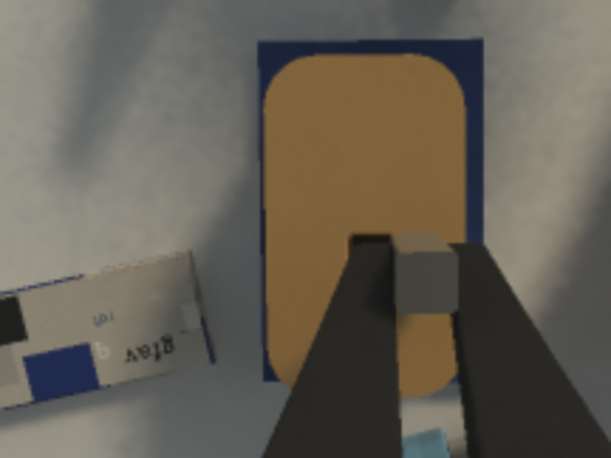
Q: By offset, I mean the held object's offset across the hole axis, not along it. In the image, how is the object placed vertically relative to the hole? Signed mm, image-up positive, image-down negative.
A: +1 mm

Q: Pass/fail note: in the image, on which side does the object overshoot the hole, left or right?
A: Right

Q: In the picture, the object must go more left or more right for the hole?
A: More left

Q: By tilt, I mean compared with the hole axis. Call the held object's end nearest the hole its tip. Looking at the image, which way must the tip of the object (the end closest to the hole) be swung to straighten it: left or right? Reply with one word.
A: right

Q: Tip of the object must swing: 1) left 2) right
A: 2

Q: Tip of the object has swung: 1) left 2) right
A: 1
